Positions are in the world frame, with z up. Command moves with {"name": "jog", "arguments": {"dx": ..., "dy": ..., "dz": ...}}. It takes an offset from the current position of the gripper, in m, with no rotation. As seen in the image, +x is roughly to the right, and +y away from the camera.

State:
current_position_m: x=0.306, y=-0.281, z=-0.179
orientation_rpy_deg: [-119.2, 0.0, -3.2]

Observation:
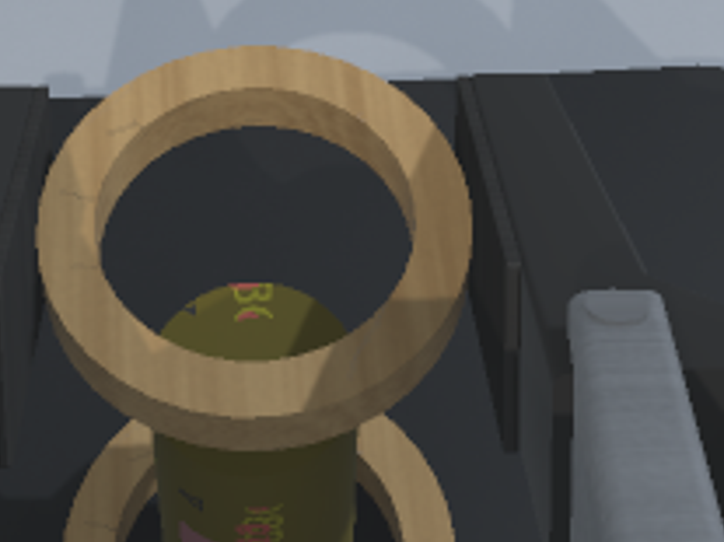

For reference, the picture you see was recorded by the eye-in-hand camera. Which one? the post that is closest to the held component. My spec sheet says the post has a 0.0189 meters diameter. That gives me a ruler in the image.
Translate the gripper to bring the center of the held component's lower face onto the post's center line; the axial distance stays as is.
{"name": "jog", "arguments": {"dx": -0.001, "dy": -0.012, "dz": 0.000}}

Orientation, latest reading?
[-119.2, 0.0, -3.2]
